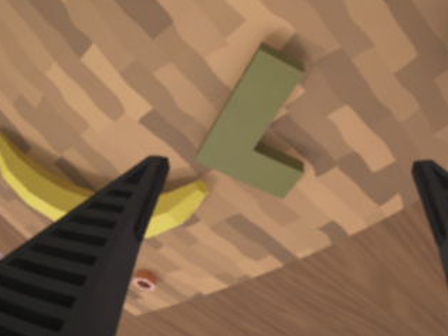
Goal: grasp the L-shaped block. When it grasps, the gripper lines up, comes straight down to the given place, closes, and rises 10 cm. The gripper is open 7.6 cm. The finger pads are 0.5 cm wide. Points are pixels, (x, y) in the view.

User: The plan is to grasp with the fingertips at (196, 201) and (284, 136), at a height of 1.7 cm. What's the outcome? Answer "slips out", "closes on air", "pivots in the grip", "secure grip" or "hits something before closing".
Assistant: closes on air
